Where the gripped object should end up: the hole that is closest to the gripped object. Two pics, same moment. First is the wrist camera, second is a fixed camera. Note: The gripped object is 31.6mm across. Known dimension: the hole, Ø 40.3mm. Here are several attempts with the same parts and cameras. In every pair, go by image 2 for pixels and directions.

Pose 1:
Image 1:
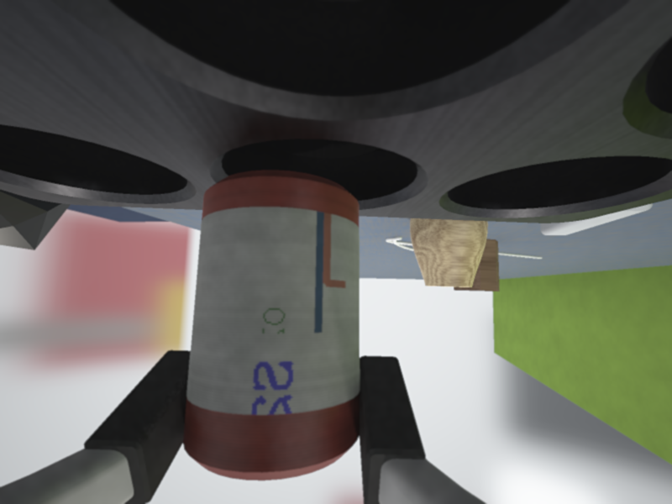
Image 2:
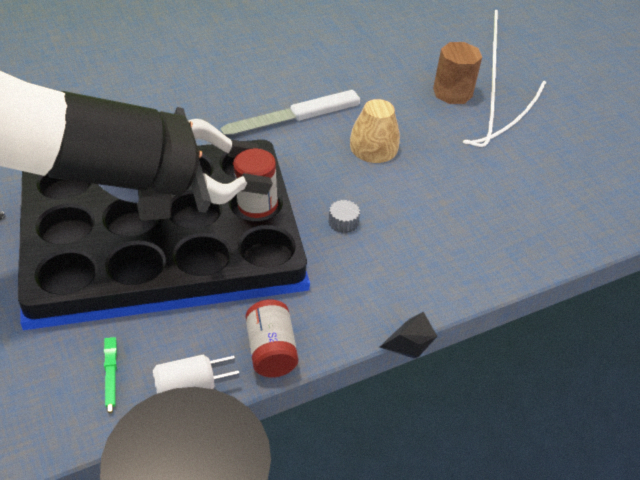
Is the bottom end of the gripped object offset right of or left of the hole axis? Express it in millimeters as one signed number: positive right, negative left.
1.8
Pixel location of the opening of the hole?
[255, 201]

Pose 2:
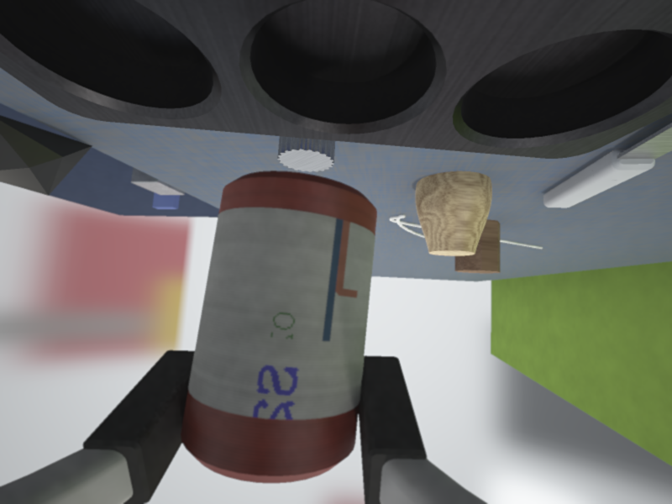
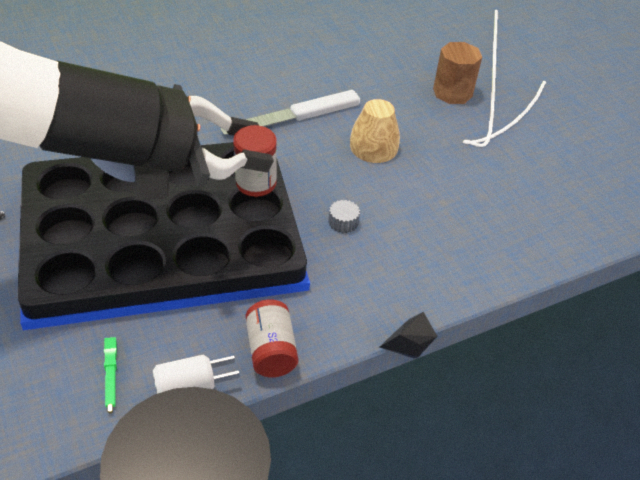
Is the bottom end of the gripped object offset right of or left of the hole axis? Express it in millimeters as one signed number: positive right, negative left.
0.3
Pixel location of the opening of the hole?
[255, 201]

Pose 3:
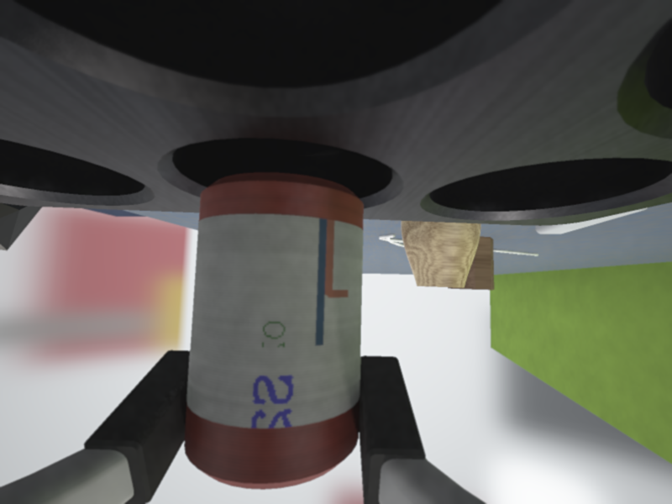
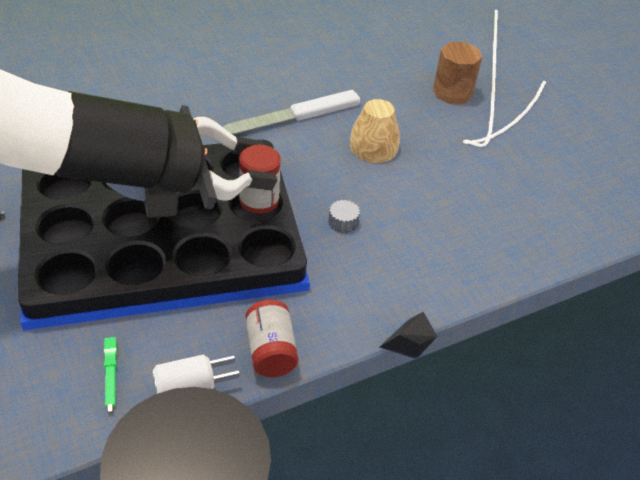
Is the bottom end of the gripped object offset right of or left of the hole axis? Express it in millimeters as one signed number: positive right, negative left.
2.8
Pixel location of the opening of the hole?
[255, 201]

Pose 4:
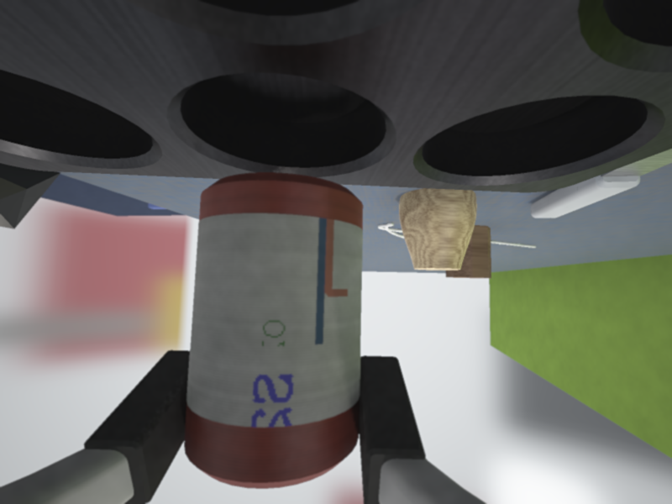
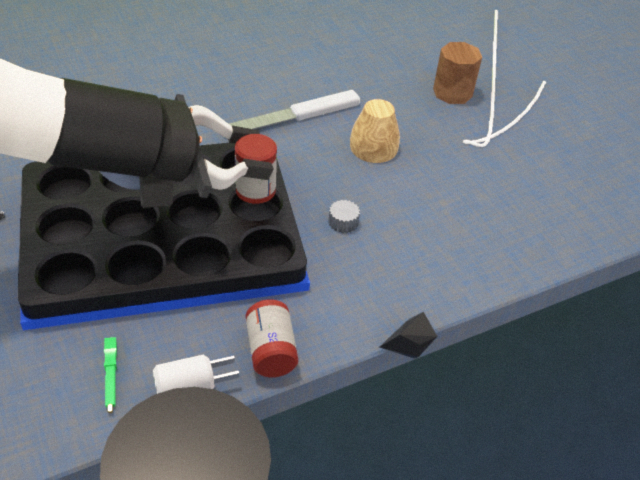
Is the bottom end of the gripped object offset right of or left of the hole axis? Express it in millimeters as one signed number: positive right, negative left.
0.0
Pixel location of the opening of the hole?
[255, 201]
